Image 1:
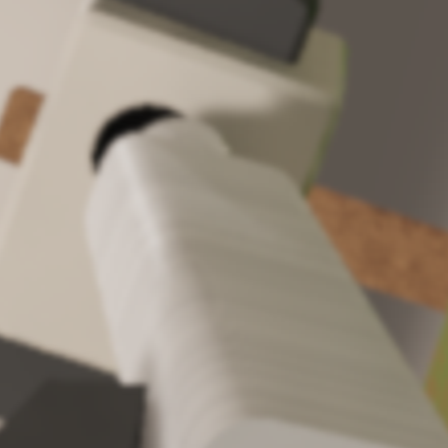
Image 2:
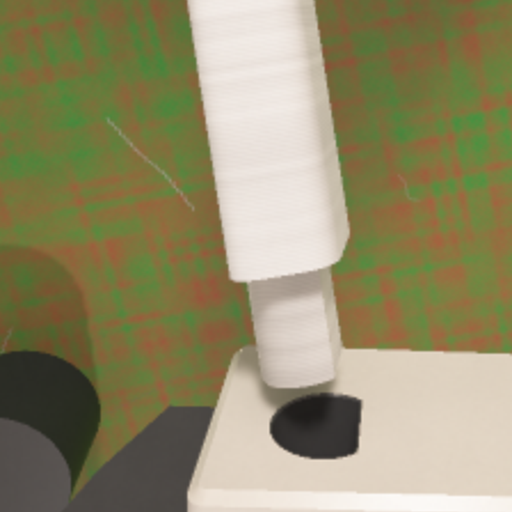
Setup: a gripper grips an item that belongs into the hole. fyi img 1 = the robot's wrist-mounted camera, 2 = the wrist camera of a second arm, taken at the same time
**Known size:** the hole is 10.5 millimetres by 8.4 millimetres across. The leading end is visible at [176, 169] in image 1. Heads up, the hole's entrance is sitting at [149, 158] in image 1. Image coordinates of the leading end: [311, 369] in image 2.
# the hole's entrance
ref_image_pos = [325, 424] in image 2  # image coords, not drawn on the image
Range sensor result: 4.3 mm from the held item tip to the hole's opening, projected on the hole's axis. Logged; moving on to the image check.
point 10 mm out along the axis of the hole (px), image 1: [131, 206]
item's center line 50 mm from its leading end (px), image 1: [273, 399]
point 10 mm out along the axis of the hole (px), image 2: [330, 330]
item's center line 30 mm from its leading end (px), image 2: [265, 72]
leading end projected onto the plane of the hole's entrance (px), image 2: [310, 408]
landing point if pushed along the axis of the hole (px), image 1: [182, 150]
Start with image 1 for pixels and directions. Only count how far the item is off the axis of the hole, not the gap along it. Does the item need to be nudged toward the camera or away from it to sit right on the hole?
Away from it
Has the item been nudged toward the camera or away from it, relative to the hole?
Toward it
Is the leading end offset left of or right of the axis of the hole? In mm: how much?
right, 2.7 mm
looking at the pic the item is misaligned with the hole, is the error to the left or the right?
to the right
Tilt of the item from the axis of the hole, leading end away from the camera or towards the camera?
away
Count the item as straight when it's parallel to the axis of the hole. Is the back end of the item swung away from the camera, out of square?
No
